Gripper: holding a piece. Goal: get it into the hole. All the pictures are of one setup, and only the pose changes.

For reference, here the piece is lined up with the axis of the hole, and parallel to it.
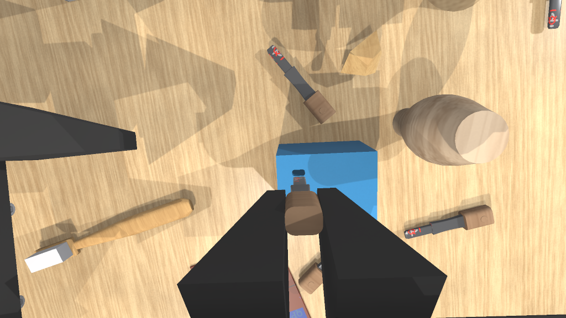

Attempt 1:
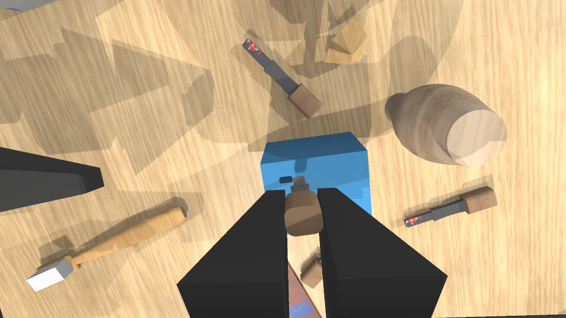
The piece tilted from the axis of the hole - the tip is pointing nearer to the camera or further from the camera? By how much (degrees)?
Further, 6°

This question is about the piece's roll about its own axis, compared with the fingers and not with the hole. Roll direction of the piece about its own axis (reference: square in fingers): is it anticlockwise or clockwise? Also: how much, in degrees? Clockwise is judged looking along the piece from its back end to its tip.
Anticlockwise, 6°

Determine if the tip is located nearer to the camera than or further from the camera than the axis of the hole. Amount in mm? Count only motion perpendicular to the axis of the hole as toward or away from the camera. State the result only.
Nearer, 1.4 mm
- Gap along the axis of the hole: 2.7 mm

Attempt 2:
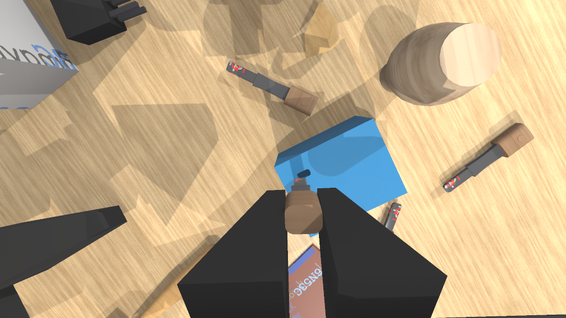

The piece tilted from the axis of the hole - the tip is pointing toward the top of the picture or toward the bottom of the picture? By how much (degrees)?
0°

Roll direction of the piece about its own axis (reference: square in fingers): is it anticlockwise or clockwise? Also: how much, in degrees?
0°

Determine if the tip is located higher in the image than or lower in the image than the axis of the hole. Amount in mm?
Lower, 2.3 mm

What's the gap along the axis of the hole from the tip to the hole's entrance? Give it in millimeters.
Hard to tell when looking along the axis: about 0 to 5 mm. A side view would help.

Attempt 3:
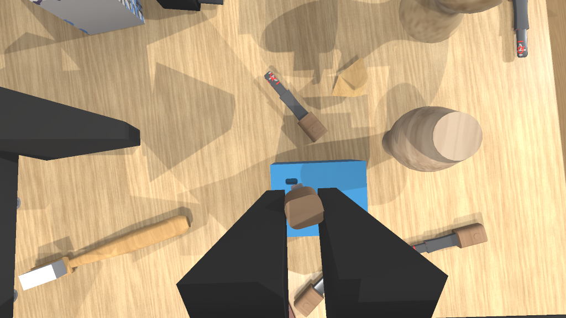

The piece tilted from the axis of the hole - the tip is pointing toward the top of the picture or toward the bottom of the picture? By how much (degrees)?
Up, 2°

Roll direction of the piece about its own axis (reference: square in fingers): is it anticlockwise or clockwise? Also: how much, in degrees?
Anticlockwise, 14°

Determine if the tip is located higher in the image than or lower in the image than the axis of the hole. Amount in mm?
Lower, 0.5 mm

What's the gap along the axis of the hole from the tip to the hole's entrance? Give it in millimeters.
Hard to tell when looking along the axis: about 6 to 23 mm. A side view would help.

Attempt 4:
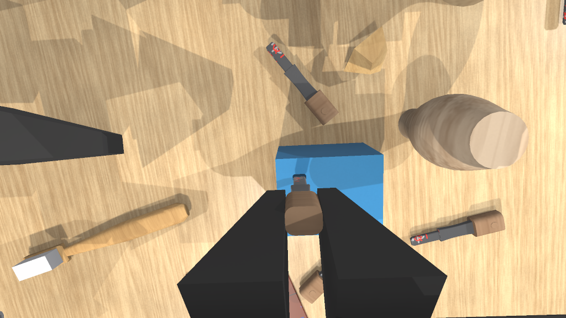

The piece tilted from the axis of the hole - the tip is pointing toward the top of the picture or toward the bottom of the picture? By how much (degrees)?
0°

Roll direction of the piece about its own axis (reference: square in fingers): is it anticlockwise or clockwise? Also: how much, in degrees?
0°

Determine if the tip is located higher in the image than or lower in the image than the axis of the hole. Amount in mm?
0.0 mm

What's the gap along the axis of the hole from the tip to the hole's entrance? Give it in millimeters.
Hard to tell when looking along the axis: about 0 to 7 mm. A side view would help.

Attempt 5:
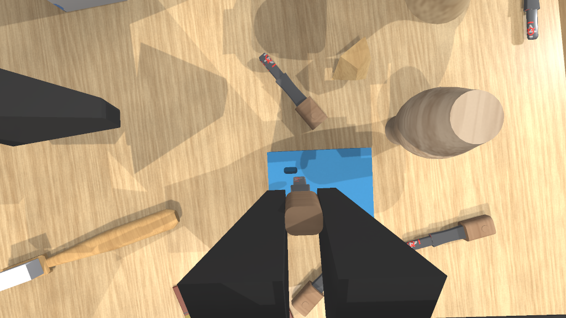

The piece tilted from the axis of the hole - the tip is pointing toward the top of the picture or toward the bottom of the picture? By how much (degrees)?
Up, 9°

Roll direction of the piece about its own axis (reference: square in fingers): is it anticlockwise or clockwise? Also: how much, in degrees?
0°

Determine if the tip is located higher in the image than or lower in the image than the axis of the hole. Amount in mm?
Lower, 3.2 mm

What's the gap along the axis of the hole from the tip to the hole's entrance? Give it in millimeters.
Hard to tell when looking along the axis: about 0 to 10 mm. A side view would help.

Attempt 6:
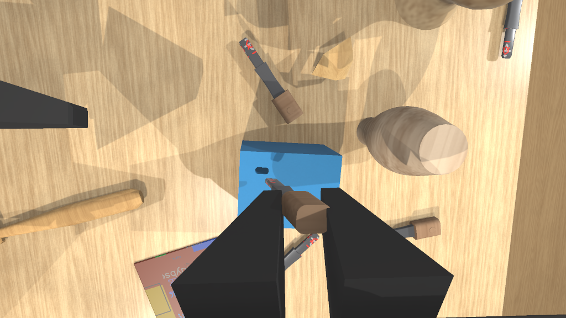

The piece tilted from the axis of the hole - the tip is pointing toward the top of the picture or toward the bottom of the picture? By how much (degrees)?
0°

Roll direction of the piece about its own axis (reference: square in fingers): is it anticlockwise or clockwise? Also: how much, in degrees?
Clockwise, 8°

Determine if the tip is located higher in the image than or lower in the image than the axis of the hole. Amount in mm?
Lower, 2.6 mm

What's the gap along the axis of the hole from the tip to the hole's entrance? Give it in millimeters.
Hard to tell when looking along the axis: about 0 to 13 mm. A side view would help.

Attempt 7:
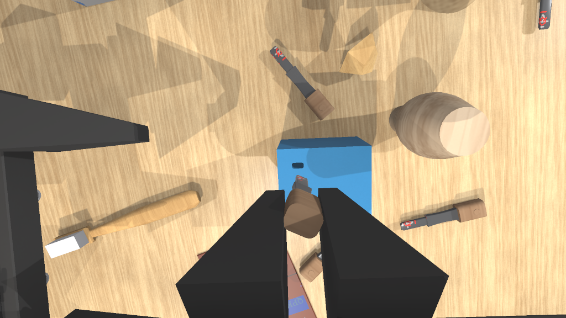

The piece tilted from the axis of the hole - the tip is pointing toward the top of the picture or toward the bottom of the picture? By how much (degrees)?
0°

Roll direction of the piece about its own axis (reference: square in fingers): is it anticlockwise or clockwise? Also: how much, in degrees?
Clockwise, 26°

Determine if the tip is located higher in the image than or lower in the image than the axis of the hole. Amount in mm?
Lower, 1.0 mm

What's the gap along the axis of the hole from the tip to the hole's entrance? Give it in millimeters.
Hard to tell when looking along the axis: about 11 to 28 mm. A side view would help.
